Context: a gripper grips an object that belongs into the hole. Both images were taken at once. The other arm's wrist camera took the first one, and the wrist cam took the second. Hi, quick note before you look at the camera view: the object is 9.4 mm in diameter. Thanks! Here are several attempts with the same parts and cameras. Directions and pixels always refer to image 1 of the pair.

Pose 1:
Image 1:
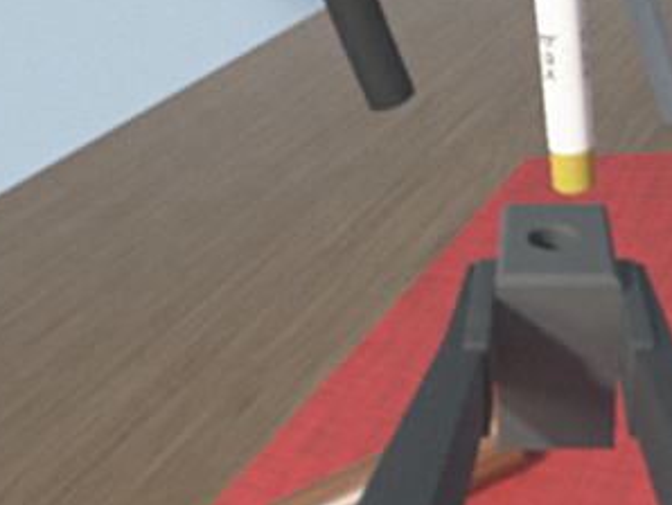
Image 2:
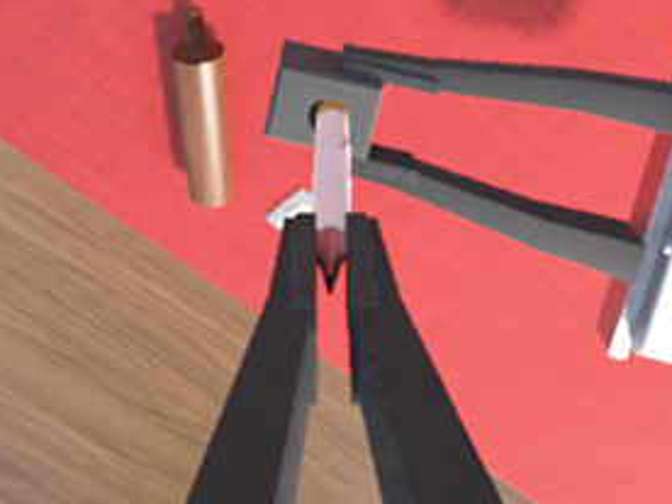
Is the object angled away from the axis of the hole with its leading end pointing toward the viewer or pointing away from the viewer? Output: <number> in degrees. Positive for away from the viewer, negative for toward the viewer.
0
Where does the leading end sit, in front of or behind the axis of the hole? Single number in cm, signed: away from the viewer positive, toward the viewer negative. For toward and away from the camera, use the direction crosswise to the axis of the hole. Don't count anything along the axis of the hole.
-0.09
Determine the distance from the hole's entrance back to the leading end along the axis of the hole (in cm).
1.27 cm

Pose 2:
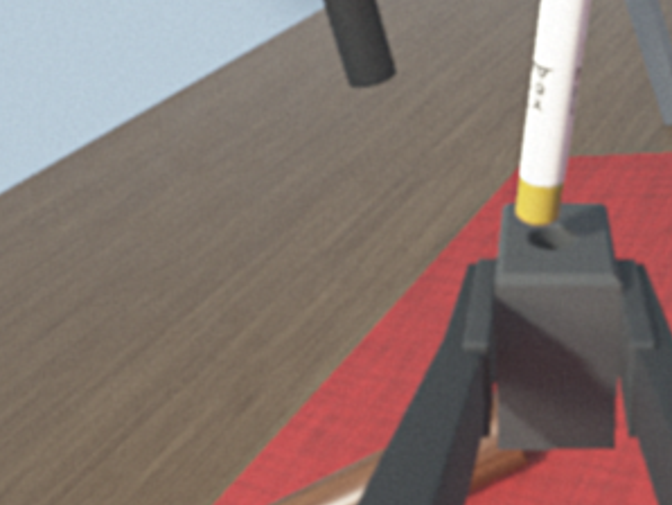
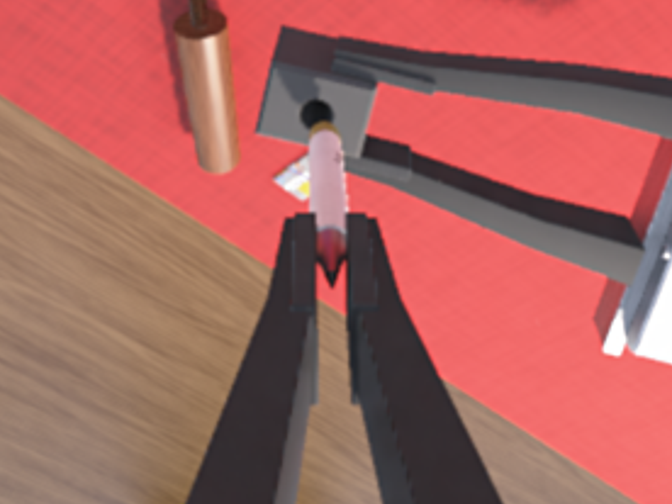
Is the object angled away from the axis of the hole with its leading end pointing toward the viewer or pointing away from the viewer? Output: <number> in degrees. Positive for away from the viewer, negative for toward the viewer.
1
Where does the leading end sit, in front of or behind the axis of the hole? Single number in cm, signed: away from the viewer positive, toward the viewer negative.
-0.37
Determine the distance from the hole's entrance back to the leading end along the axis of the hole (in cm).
0.69 cm
